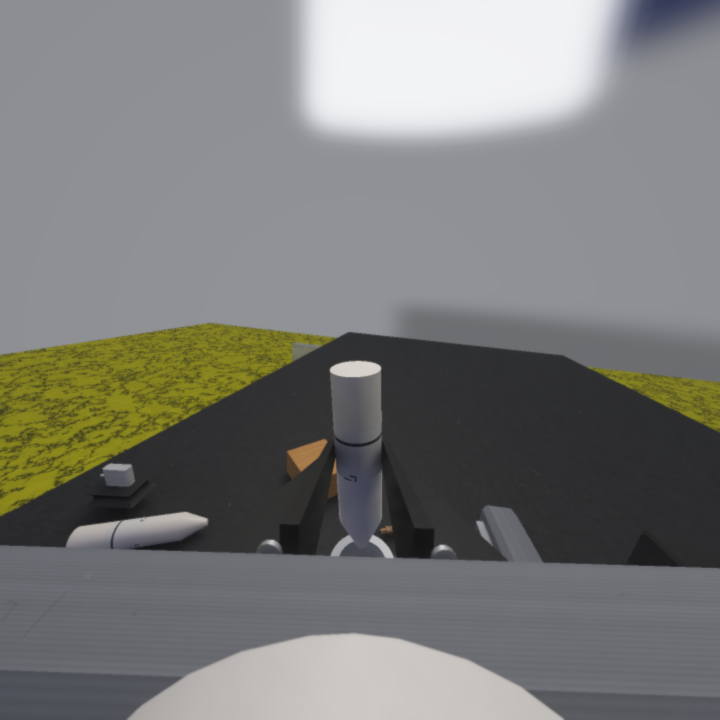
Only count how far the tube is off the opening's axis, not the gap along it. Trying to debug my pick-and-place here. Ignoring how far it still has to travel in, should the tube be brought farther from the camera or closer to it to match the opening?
Closer
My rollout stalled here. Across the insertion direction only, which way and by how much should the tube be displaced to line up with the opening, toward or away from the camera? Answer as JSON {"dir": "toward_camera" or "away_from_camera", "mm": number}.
{"dir": "toward_camera", "mm": 11.3}
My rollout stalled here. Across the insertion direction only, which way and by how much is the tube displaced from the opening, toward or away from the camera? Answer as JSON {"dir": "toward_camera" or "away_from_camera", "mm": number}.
{"dir": "away_from_camera", "mm": 11.3}
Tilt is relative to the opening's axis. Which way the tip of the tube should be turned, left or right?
It should be turned to the left.
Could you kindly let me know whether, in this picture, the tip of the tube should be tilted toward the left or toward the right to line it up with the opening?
The tip should be tilted toward the left.
